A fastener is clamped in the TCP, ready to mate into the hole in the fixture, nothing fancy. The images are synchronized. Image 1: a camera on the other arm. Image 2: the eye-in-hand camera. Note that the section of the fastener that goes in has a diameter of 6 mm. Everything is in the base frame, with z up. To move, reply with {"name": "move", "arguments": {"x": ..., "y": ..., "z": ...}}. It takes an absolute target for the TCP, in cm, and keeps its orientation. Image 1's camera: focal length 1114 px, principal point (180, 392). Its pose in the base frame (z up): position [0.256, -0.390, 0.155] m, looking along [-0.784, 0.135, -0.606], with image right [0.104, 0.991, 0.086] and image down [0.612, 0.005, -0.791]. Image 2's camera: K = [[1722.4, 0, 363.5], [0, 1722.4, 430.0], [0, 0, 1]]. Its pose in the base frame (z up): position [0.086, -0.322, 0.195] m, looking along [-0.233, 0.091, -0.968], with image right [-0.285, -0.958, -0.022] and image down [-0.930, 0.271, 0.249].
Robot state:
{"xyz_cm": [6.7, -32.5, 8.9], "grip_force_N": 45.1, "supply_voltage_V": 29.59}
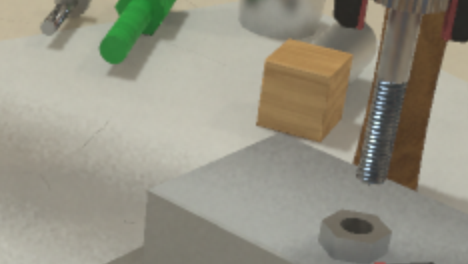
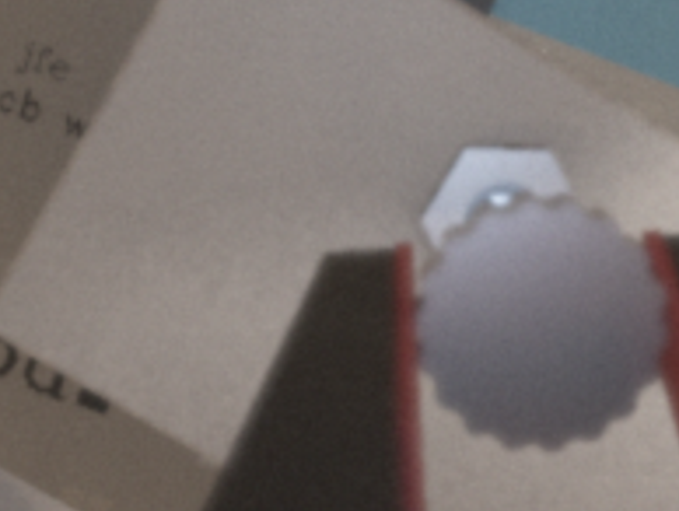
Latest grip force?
45.1 N
